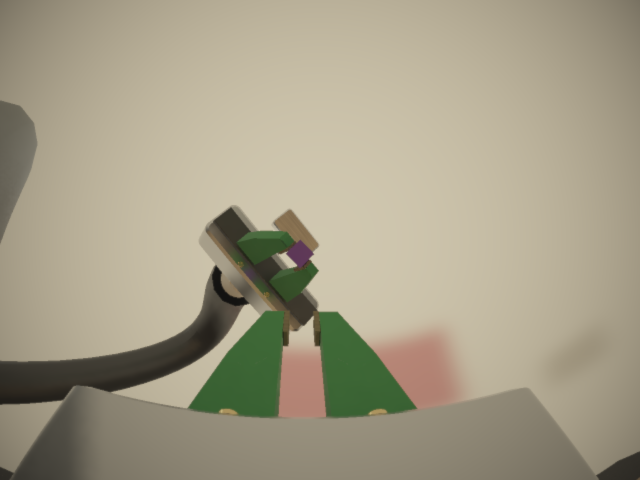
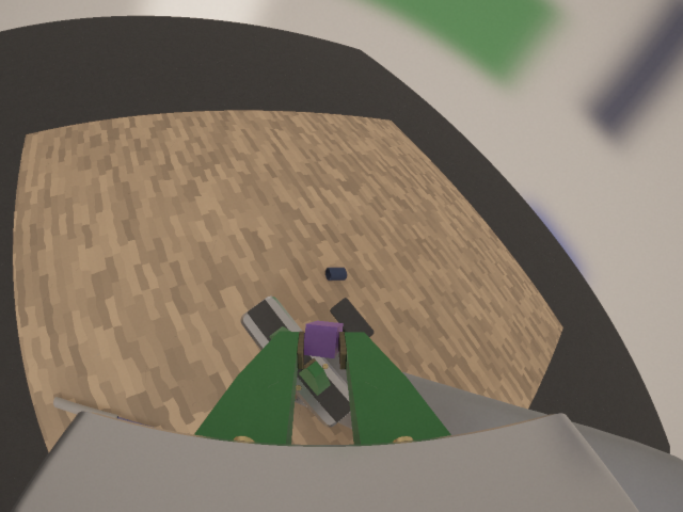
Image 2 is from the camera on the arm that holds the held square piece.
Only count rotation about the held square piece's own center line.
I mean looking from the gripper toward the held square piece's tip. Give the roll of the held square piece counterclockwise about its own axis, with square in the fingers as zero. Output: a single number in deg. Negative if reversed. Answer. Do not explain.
-5

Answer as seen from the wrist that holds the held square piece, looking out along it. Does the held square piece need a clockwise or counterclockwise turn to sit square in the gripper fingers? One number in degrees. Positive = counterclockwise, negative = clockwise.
5

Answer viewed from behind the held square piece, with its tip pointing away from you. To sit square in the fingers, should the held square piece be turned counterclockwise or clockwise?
Counterclockwise
